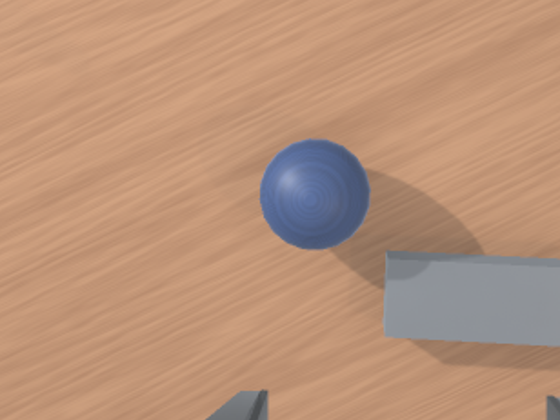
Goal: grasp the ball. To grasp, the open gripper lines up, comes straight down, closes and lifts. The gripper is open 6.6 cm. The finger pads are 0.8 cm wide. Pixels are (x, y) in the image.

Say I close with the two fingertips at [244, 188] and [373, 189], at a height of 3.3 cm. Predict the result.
It's held firmly, and lifts cleanly.
